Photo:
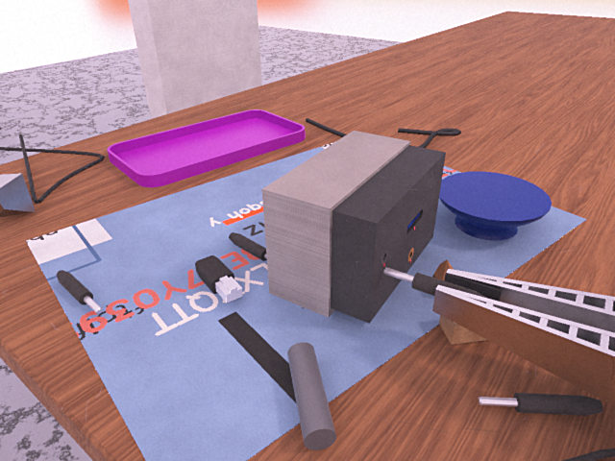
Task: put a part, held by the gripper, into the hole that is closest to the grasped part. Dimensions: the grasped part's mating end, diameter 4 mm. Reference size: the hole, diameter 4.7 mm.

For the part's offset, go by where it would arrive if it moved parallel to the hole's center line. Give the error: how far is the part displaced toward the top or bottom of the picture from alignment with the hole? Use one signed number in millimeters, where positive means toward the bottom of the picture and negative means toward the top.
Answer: +7.0 mm
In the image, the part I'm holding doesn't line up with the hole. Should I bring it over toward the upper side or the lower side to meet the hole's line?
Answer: upper
